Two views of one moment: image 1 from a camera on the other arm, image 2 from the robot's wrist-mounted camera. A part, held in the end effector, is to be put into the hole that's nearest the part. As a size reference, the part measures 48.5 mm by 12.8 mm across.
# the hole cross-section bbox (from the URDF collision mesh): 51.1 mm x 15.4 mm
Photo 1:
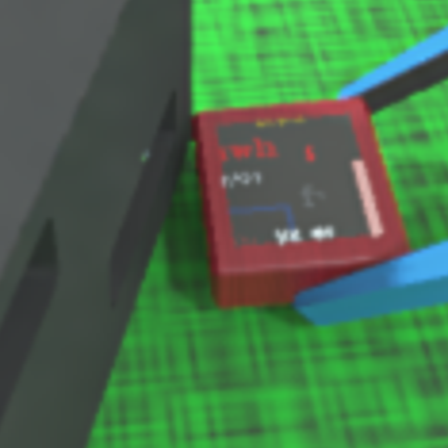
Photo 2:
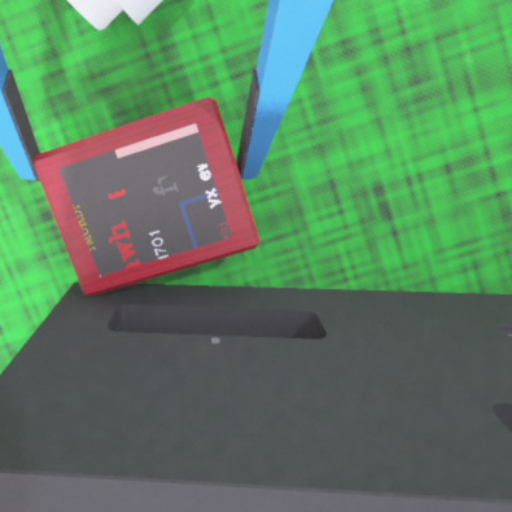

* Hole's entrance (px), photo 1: (145, 193)
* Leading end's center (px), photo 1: (201, 205)
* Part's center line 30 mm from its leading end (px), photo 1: (340, 193)
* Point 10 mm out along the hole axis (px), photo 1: (193, 201)
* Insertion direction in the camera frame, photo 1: [-0.96, -0.17, 0.20]
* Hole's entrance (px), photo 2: (215, 320)
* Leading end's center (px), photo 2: (172, 266)
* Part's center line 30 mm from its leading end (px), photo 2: (136, 161)
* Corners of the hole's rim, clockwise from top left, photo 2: (117, 304), (315, 311), (329, 339), (104, 331)
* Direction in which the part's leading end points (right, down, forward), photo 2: [0.31, 0.93, 0.17]
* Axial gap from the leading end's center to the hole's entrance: 9.1 mm
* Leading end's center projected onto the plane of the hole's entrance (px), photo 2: (172, 298)
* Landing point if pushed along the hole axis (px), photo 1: (160, 198)
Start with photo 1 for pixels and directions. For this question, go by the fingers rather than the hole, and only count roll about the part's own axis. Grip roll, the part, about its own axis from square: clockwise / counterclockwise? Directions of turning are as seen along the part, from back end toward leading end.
Clockwise
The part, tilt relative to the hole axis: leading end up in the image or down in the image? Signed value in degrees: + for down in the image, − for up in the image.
+15
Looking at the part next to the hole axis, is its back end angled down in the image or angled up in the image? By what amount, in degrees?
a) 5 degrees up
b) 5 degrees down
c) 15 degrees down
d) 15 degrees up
d
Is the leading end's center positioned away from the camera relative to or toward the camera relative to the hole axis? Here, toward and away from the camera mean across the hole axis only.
Away
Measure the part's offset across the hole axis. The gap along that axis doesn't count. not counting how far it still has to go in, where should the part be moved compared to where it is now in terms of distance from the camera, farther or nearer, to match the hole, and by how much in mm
nearer, 17.5 mm
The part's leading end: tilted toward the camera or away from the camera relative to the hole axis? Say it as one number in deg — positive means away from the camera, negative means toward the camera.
-11
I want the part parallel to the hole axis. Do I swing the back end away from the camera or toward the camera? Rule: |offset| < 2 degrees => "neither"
Toward
